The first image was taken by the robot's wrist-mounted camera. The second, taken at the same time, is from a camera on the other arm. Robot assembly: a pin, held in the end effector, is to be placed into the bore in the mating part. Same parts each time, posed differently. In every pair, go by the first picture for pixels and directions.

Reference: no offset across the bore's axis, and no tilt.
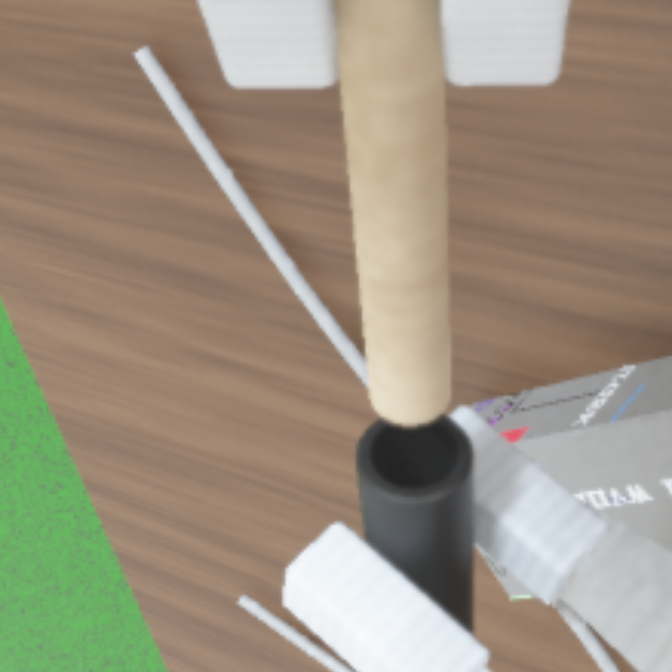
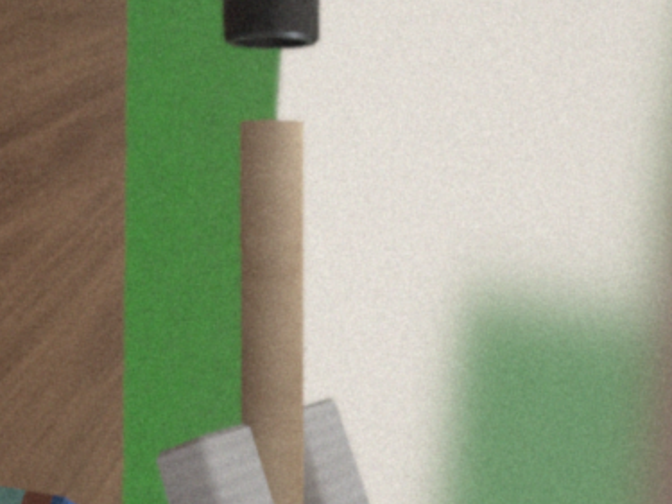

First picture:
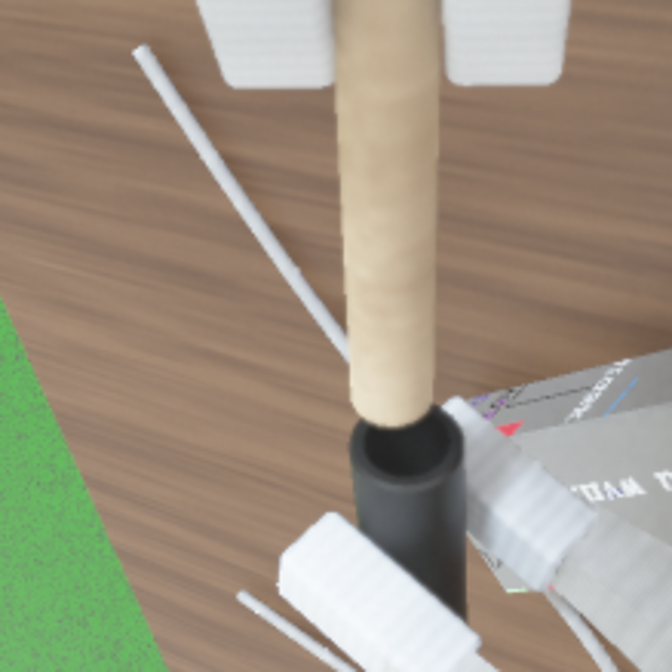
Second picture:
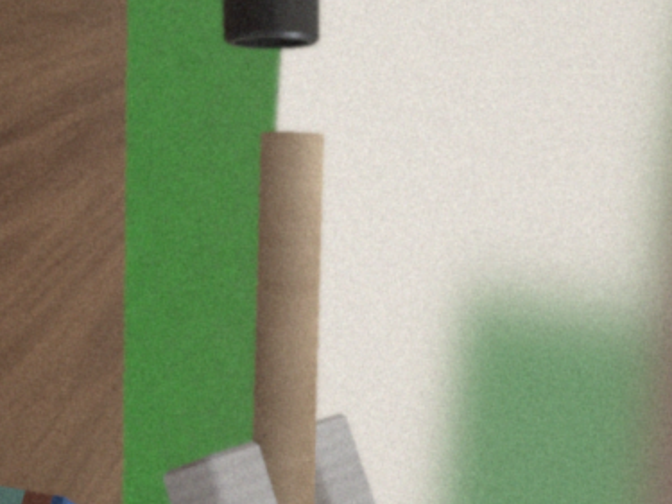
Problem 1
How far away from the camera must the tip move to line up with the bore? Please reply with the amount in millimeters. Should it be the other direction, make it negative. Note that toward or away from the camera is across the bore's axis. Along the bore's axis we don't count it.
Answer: 2
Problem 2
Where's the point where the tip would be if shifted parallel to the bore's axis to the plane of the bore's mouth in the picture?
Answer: (397, 462)
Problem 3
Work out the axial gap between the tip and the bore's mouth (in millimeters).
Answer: 9

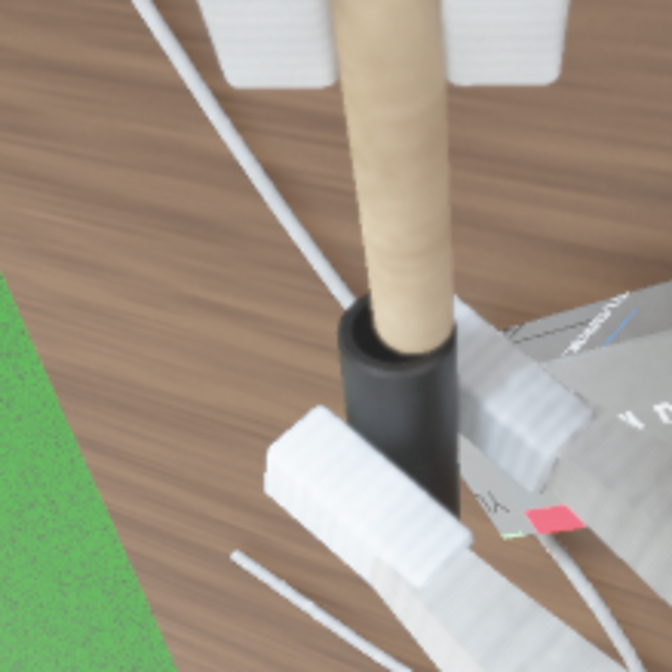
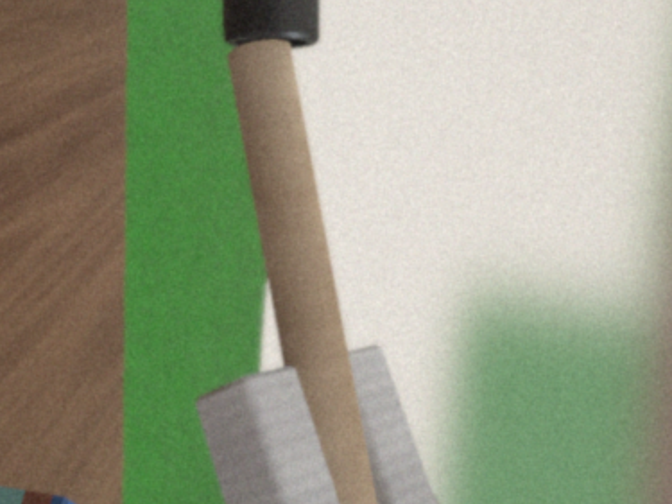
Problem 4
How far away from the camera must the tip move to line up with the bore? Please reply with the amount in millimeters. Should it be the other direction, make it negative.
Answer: 0
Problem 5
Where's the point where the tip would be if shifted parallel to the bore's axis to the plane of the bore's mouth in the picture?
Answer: (415, 325)
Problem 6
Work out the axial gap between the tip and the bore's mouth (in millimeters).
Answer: 1
